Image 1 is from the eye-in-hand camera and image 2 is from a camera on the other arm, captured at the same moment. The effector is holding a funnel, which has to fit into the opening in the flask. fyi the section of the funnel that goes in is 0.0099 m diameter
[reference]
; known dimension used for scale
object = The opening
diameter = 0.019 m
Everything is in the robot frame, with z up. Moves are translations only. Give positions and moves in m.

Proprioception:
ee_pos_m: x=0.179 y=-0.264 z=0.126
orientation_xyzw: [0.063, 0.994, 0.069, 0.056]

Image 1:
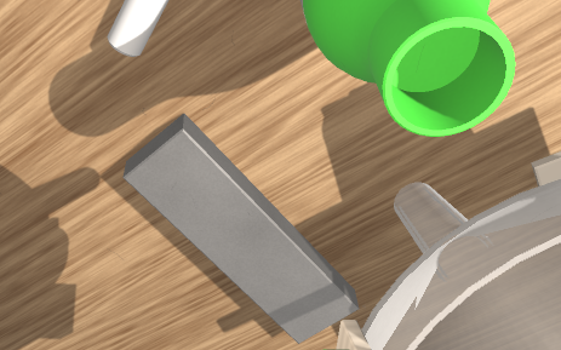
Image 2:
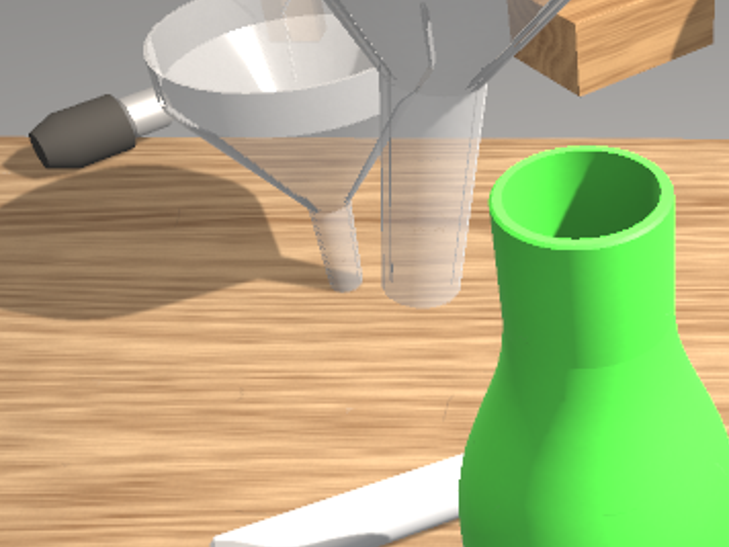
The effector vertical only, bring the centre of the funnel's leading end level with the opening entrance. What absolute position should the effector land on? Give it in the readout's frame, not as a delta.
x=0.179 y=-0.264 z=0.125
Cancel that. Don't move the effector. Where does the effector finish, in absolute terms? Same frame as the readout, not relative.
x=0.179 y=-0.264 z=0.126
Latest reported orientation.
[0.063, 0.994, 0.069, 0.056]
